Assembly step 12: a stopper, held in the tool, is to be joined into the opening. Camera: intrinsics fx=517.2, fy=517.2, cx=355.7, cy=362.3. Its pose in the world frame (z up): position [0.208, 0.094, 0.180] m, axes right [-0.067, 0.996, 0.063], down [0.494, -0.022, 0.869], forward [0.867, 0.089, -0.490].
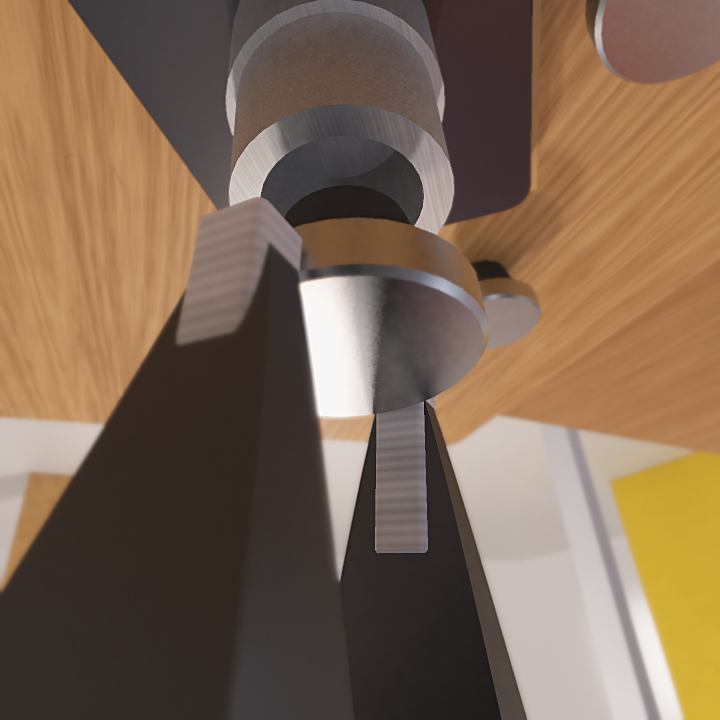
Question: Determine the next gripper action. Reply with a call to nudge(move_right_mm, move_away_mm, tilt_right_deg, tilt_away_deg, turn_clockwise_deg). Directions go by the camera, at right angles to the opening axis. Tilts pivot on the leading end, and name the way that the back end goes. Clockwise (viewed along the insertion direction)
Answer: nudge(0.0, 0.0, 0, 2, 0)

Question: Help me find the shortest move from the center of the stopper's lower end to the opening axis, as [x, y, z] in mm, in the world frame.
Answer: [0.0, 0.0, 0.0]

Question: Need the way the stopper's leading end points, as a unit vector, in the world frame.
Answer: [0.03, 0.01, -1.00]
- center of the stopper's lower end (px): (344, 237)
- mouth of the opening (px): (342, 206)
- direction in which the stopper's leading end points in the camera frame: [-0.06, -0.86, 0.51]
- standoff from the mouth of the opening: 7.3 mm
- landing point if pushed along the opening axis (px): (342, 206)
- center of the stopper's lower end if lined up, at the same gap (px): (344, 236)
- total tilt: 1.6 degrees
